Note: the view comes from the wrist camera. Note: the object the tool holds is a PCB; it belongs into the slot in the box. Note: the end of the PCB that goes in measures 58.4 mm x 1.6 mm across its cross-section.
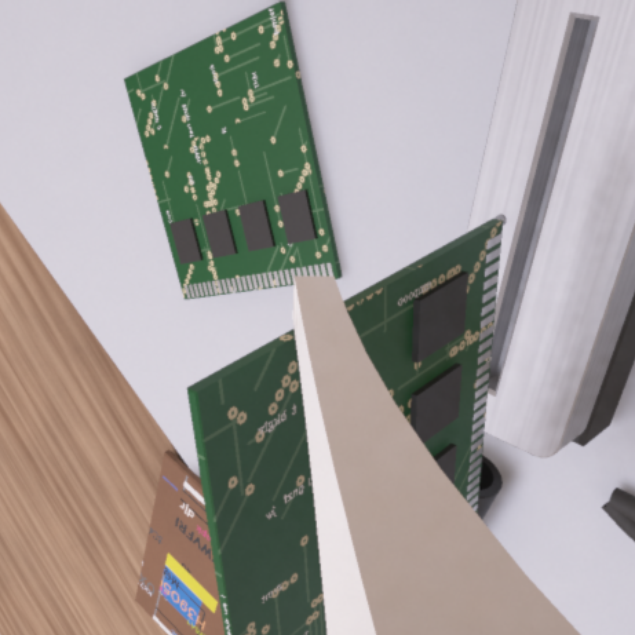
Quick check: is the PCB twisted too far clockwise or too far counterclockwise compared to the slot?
counterclockwise
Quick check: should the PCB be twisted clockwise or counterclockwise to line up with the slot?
clockwise
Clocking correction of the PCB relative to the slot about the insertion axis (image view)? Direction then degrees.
CW 6.8 deg
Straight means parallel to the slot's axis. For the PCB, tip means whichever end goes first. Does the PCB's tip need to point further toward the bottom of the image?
Yes
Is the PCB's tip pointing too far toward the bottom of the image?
No
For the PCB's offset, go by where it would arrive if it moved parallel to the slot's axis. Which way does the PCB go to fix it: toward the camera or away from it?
Toward the camera, 9.8 mm.
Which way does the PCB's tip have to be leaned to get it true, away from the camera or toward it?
Away
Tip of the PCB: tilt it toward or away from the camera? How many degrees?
Away, 3.7°
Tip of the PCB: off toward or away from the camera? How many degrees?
Toward, 3.7°
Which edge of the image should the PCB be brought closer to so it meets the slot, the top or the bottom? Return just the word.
top
